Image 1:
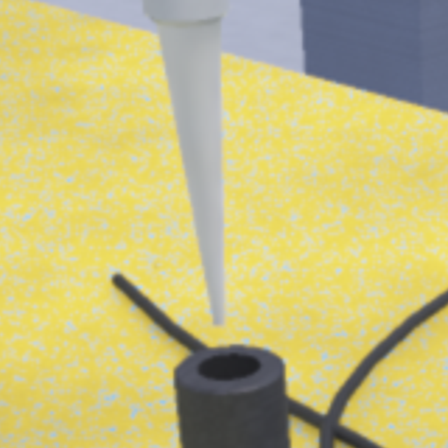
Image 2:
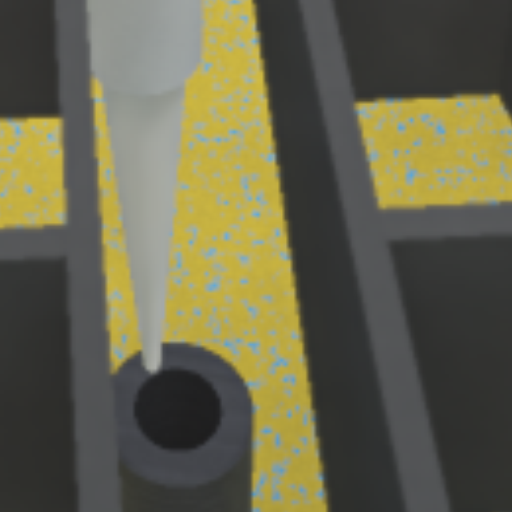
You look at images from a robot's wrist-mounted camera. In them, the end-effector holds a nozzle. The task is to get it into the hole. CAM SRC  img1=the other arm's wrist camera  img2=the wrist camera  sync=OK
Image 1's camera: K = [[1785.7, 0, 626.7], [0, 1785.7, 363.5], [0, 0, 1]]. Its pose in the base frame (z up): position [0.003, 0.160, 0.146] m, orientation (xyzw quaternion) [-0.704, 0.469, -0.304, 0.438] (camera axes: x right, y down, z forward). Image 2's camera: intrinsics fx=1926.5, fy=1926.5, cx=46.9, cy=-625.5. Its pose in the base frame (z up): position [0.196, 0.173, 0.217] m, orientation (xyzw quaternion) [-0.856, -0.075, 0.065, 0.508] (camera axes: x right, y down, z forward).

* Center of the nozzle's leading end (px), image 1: (219, 324)
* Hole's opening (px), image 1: (229, 366)
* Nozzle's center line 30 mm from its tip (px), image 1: (196, 99)
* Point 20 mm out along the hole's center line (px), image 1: (216, 224)
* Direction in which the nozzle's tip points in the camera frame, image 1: [-0.01, 0.90, 0.44]
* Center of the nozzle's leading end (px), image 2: (152, 364)
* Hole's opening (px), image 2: (177, 409)
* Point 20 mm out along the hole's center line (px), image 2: (177, 270)
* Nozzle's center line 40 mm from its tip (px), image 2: (142, 55)
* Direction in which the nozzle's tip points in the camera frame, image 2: [0.05, 0.88, 0.47]
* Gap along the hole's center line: 7.2 mm
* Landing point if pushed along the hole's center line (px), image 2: (152, 412)
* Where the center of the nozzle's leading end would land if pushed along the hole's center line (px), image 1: (224, 374)
